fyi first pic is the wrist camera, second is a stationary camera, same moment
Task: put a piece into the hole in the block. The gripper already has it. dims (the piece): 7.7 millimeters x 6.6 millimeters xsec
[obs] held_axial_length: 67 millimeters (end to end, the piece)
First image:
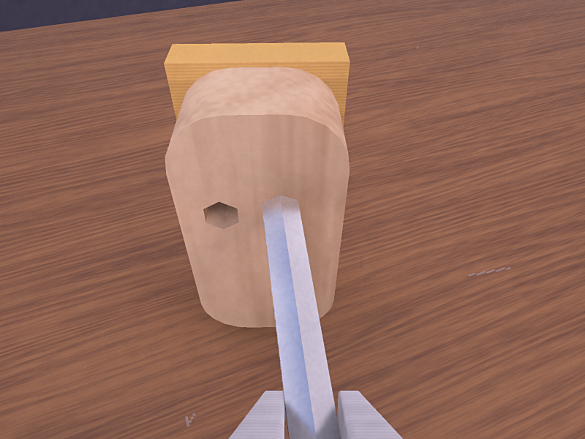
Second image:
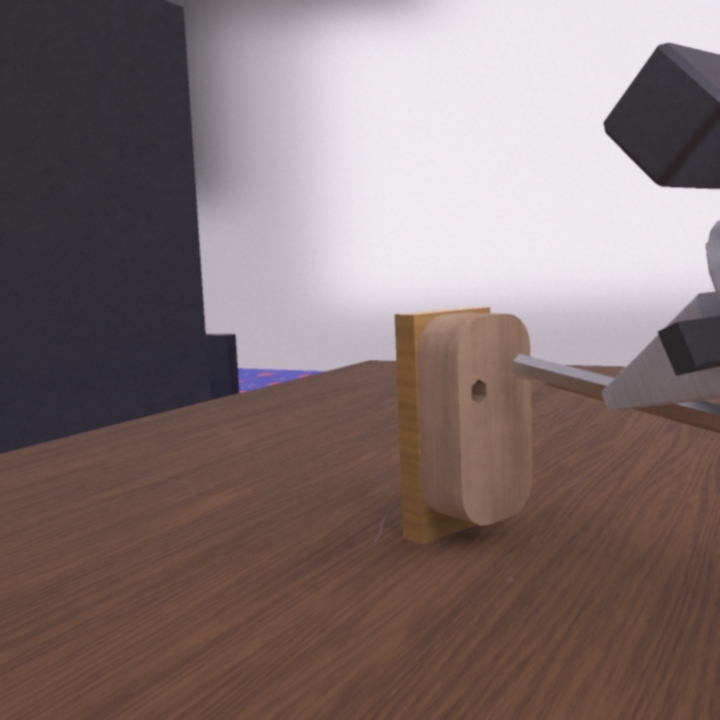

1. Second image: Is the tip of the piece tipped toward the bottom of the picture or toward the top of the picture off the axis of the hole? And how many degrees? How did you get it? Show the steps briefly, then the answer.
Tip at [516, 365]
50 mm back along its center line: [668, 405]
If it were straight, that would be at [661, 377]
The difference has a component of 26.7 px toward the bottom of the picture
At about 3.65 px/mm, that's 26.7 / 3.65 = 7.3 mm
Its tail end leans asin(7.3 / 50) = 8° that way, so its tip points toward the top of the picture
Answer: up, 8°
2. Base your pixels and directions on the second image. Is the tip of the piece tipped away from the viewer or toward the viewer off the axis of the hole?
toward
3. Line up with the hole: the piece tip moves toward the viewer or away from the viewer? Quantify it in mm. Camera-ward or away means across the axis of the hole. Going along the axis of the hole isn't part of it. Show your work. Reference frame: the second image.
The second image: tip at [516, 365], hole at [479, 391]
The first image: tip at [279, 206], hole at [221, 215]
Let g be the gap along the axis, d the offset away from the second image's camera, and s the offset downward in the second image
s ≈ -9.6 mm
In the second image it looks 10.8 mm out along the axis: 0.74 g + 0.67 d + 0.02 s = 10.8
In the first image it looks 10.5 mm across the axis (right is positive): 1.0 d + 0.02 s = 10.5
Solving: g = 5.2 mm, d = 10.7 mm
Answer: toward, 10.7 mm
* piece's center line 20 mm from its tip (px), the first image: [294, 304]
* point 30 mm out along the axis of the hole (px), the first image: [203, 348]
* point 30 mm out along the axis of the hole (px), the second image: [557, 401]
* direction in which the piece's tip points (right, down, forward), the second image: [-0.71, -0.22, 0.67]
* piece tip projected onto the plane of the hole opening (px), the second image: [504, 364]
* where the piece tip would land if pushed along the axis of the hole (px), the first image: [279, 188]
